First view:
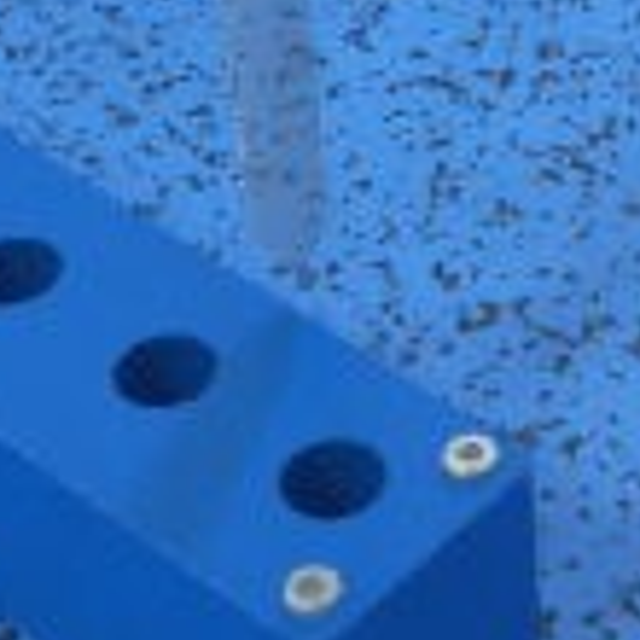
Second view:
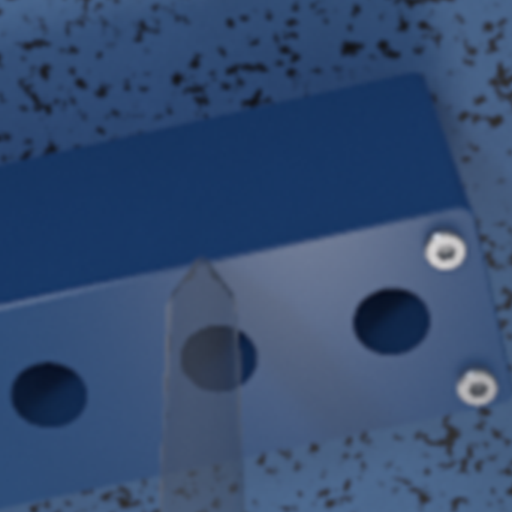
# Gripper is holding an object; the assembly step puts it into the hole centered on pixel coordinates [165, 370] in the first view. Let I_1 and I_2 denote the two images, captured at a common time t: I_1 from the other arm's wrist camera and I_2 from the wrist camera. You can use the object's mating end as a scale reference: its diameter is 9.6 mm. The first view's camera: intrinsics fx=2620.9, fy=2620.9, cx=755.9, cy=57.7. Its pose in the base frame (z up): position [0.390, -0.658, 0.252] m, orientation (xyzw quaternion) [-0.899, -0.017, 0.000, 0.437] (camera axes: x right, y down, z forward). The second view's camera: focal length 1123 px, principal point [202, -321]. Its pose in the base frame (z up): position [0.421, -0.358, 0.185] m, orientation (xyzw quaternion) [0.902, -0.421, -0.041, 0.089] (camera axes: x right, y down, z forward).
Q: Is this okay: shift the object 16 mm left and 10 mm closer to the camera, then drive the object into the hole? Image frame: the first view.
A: Yes. It's already straight, so go ahead.
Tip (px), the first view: [294, 269]
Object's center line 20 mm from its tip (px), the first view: [280, 138]
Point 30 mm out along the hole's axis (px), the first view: [131, 171]
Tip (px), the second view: [202, 265]
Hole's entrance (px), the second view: [219, 358]
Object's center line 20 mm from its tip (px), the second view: [202, 372]
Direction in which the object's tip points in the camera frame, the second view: [0.00, -0.18, 0.98]
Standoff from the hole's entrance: 3 mm
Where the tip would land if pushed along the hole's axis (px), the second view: [202, 249]
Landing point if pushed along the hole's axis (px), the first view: [297, 289]

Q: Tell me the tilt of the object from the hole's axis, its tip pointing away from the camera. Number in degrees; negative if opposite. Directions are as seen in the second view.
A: 1
